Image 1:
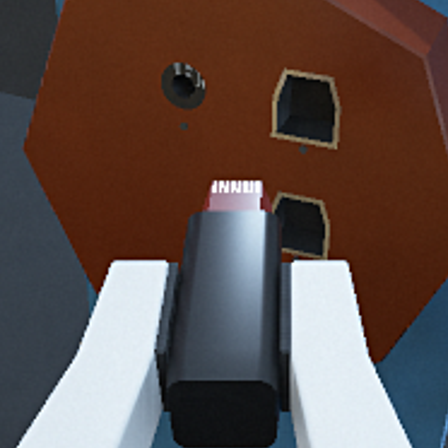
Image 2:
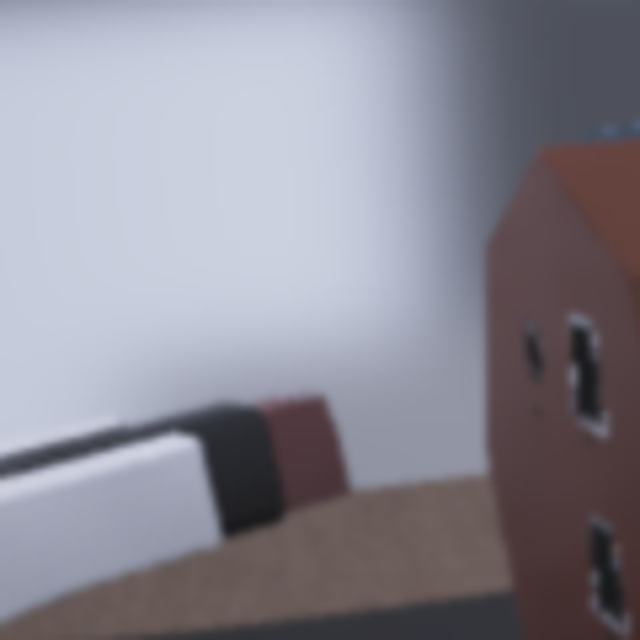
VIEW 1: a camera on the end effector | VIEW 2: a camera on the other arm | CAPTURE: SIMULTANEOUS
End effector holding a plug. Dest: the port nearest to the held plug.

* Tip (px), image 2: [322, 440]
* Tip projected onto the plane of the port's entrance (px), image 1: [300, 128]
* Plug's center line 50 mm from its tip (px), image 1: [224, 401]
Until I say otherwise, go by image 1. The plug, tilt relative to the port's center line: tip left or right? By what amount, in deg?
Left, 18°
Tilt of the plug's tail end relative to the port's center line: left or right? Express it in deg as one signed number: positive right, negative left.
18
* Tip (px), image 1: [238, 211]
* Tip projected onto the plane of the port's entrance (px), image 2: [586, 405]
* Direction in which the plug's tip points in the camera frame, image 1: [0.00, -0.66, 0.75]
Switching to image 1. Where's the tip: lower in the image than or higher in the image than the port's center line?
Lower
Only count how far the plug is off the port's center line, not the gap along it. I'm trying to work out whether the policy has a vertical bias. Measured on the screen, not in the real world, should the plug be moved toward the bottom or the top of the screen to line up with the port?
Top
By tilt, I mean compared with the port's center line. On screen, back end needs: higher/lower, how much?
Higher, 6°
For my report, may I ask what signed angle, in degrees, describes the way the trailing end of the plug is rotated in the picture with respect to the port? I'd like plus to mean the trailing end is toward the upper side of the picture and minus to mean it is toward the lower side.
-6°
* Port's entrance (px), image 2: [585, 373]
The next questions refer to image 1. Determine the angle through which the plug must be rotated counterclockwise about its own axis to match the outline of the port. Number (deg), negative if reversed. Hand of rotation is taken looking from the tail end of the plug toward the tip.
-2
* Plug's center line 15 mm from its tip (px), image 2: [231, 466]
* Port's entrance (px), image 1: [306, 108]
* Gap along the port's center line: 41 mm
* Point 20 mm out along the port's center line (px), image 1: [278, 145]
